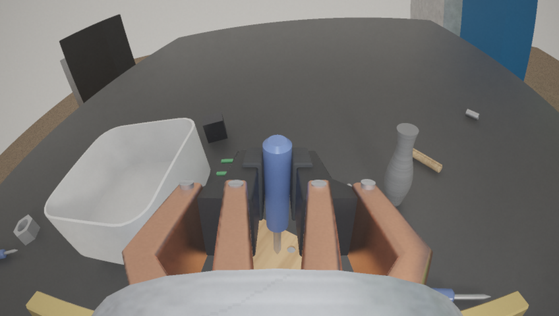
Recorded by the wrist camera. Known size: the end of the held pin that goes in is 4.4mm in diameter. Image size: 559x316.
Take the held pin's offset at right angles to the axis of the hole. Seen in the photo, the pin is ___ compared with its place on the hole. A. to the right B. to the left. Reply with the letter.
B

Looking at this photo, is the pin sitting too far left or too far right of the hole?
It's sitting too far left.

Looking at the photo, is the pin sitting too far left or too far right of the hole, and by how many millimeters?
Too far left, 8.8 mm

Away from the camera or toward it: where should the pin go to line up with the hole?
Away from it

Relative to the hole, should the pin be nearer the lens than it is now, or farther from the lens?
Farther

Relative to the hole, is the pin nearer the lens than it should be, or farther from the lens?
Nearer

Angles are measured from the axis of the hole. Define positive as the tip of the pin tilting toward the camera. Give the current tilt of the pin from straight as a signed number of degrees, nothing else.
2

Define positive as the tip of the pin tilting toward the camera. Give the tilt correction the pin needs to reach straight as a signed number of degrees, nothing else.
-2

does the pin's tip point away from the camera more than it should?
no
